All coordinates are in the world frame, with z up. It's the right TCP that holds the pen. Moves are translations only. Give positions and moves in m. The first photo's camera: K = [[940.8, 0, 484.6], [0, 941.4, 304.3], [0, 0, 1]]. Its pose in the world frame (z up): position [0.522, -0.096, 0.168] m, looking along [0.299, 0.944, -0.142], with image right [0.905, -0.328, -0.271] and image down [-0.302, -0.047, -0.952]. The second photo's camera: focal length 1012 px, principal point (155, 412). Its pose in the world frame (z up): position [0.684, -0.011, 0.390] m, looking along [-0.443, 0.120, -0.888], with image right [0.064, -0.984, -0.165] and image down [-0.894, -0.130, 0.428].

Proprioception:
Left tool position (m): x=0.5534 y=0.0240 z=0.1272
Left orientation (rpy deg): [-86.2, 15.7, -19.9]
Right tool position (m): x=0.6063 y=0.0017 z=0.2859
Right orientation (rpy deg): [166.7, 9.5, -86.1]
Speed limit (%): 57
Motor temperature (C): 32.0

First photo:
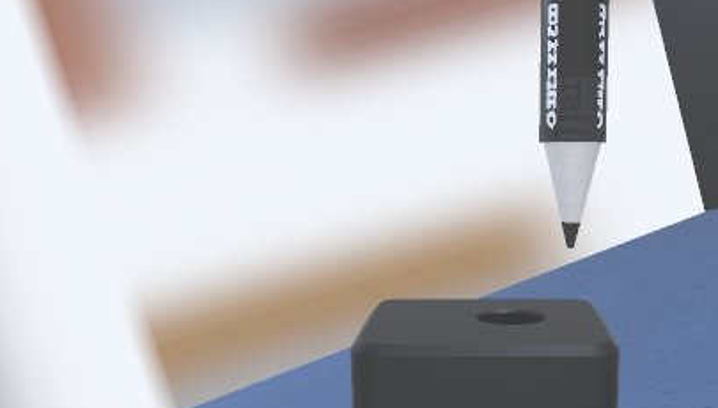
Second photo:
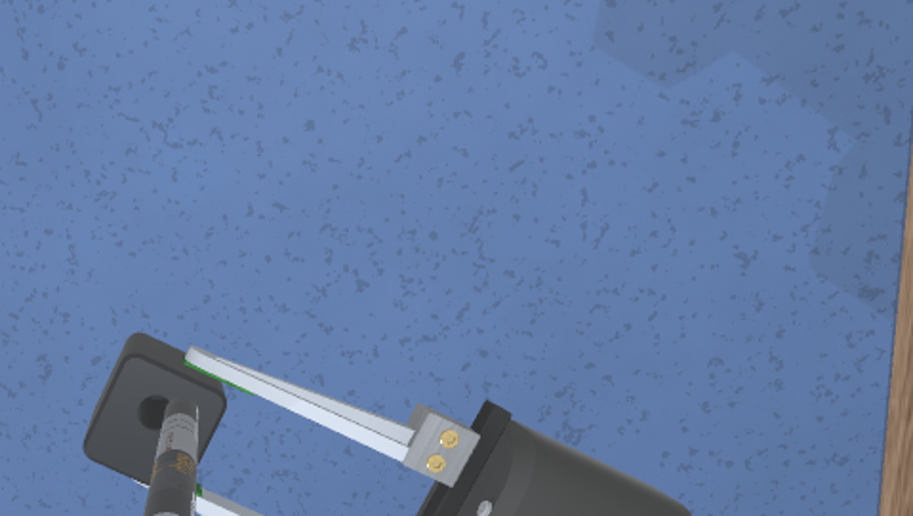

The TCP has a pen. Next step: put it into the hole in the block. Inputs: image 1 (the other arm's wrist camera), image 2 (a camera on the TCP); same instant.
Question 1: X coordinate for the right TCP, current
0.6063 m
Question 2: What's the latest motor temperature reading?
32.0 C
